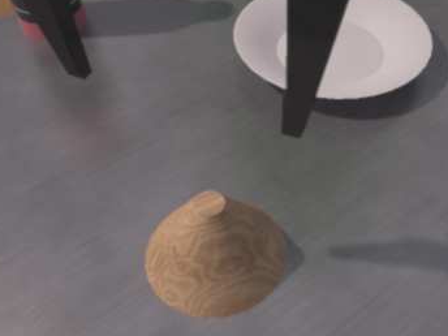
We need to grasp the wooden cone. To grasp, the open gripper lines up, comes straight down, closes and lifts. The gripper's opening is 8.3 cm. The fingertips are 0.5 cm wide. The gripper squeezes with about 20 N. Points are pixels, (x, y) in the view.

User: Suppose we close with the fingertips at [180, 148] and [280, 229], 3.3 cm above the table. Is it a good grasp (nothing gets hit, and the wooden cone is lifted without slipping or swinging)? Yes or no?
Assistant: No
